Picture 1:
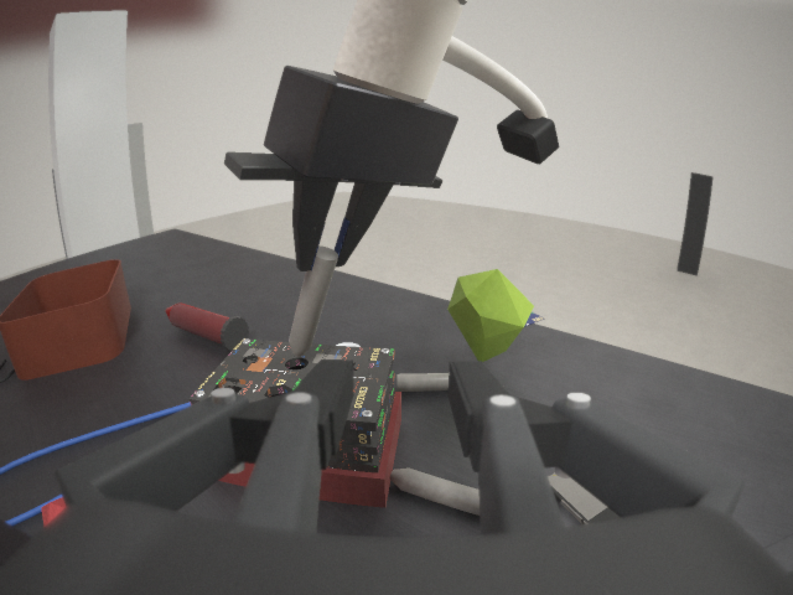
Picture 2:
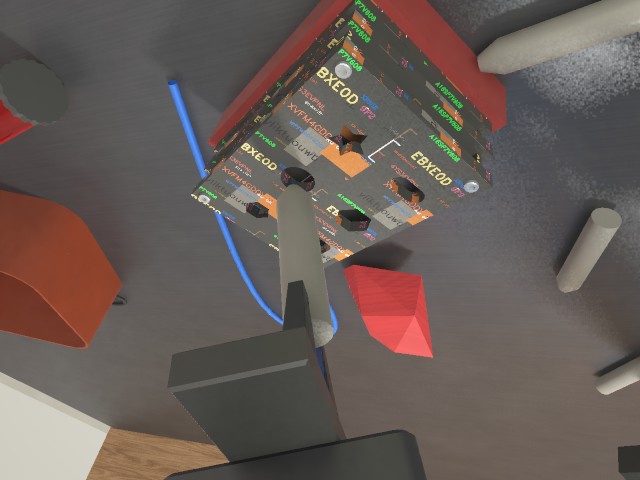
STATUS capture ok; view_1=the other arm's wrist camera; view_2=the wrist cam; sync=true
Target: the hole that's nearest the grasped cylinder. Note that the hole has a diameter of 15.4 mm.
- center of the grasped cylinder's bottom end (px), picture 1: (297, 352)
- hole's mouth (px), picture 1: (296, 363)
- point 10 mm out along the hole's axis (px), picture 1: (294, 350)
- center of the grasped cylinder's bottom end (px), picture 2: (293, 191)
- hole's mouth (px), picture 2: (297, 180)
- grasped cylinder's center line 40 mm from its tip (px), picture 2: (300, 257)
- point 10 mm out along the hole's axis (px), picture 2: (291, 197)
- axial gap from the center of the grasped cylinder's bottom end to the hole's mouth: 7.9 mm
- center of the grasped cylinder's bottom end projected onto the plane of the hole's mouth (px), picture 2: (298, 177)
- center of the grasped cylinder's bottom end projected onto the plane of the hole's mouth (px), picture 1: (299, 363)
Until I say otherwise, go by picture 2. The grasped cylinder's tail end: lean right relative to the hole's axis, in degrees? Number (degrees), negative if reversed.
14.4
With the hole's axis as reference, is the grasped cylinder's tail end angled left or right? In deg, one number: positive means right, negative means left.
14.4
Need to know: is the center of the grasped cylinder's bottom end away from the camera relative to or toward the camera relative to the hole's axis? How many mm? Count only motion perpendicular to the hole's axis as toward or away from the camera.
toward, 1.6 mm
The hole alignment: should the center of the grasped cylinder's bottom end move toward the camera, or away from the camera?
away
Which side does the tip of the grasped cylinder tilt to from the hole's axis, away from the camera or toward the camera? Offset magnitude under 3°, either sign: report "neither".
away
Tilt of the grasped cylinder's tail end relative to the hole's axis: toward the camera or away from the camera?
toward
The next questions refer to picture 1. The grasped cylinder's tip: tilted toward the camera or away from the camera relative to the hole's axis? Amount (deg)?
away, 14.6°
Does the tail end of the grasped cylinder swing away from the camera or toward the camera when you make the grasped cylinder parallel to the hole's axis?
away
